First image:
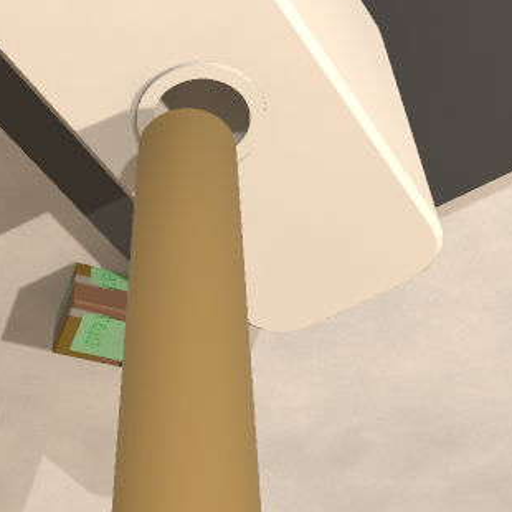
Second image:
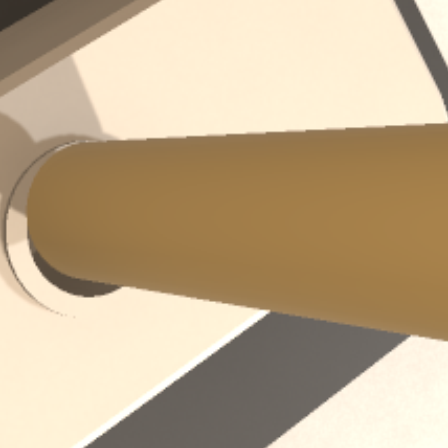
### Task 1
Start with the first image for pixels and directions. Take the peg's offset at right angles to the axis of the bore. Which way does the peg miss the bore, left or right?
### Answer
left

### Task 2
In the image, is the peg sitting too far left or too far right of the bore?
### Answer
Left

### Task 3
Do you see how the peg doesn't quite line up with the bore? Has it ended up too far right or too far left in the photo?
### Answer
It's ended up too far left.

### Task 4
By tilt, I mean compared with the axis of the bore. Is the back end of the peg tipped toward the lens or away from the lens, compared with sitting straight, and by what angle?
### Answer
Toward the lens, 4°

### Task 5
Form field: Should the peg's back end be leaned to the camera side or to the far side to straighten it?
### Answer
The back end should be leaned 4° to the far side.

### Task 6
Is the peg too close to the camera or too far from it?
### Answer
Too far

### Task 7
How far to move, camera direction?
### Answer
2.2 mm toward the camera.

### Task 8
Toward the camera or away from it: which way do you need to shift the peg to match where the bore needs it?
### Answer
Toward
